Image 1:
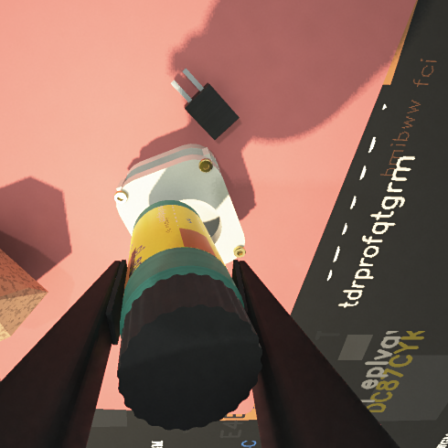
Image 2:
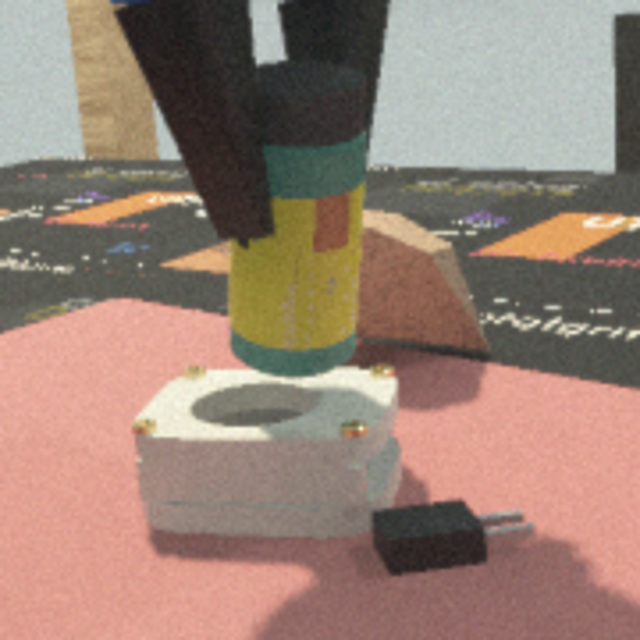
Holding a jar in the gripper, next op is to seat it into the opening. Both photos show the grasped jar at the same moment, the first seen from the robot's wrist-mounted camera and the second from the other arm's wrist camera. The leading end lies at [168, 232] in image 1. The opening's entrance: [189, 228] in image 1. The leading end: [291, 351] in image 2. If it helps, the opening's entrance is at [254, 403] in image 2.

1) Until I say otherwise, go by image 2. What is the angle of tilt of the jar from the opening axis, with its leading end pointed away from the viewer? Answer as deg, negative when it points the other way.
12

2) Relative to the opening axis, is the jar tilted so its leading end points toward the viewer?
No

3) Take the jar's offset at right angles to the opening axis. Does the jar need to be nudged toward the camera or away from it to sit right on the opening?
Toward it

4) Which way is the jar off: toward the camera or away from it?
Away from the camera, 4.6 mm.

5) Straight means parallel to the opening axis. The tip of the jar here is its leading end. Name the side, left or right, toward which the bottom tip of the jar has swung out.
left

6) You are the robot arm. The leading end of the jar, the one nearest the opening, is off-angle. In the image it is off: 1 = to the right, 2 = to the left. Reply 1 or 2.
2
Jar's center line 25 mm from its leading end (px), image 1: [173, 258]
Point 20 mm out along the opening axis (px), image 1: [190, 253]
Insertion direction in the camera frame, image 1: [-0.05, -0.39, 0.92]
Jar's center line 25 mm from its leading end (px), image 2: [294, 265]
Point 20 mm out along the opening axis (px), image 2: [247, 331]
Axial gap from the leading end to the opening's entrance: 12.2 mm
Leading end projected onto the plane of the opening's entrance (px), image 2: [295, 394]
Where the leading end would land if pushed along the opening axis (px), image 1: [169, 218]
